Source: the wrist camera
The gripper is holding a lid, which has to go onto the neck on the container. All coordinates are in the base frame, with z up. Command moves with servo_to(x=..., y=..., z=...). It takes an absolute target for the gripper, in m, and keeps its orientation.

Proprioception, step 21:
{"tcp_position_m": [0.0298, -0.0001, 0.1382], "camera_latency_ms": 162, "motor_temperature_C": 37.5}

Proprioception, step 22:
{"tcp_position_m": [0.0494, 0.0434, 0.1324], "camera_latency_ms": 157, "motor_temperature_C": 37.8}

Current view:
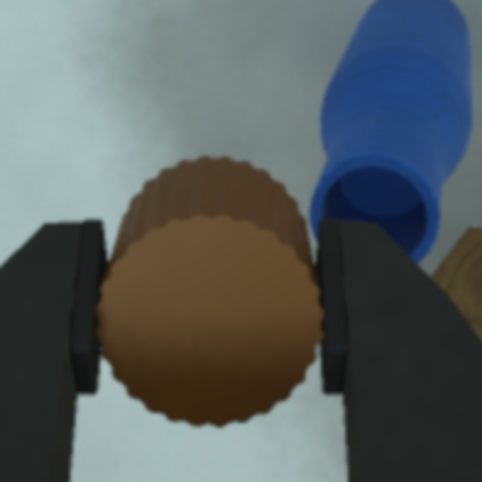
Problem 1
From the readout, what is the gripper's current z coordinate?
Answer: 0.1324
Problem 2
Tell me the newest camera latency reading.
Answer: 157 ms
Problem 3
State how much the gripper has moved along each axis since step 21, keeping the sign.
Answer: [0.0196, 0.0435, -0.0058]
